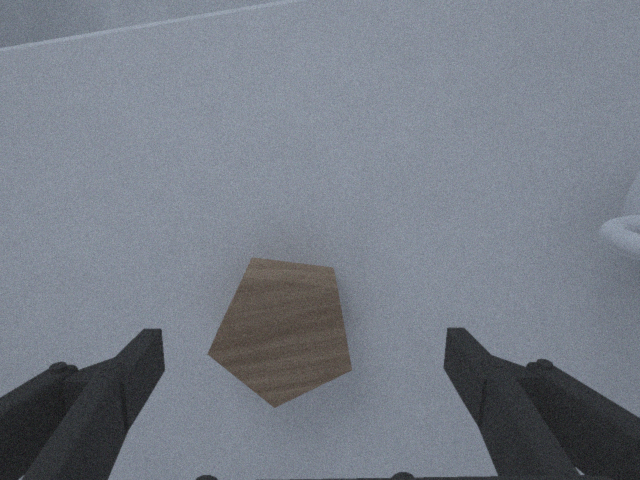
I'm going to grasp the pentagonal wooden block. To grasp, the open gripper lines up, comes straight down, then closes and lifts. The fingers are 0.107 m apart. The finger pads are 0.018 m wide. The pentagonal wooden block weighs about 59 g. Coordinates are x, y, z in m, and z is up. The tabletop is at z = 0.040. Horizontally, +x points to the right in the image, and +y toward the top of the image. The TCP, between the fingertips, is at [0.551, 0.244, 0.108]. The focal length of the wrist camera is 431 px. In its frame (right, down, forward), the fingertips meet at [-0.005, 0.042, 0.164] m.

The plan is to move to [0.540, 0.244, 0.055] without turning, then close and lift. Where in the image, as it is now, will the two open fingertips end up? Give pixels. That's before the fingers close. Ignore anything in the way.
[175, 297] and [390, 296]

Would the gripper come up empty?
No.

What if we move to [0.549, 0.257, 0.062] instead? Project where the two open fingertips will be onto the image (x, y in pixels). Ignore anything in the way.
[186, 277] and [411, 277]

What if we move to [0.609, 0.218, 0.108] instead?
[315, 407] and [581, 404]

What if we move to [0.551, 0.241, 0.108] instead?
[164, 357] and [444, 355]

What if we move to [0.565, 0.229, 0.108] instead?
[202, 383] and [476, 381]

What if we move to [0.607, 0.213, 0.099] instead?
[310, 402] and [561, 400]

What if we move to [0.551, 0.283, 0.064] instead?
[187, 222] and [421, 223]

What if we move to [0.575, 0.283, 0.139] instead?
[201, 280] and [567, 280]
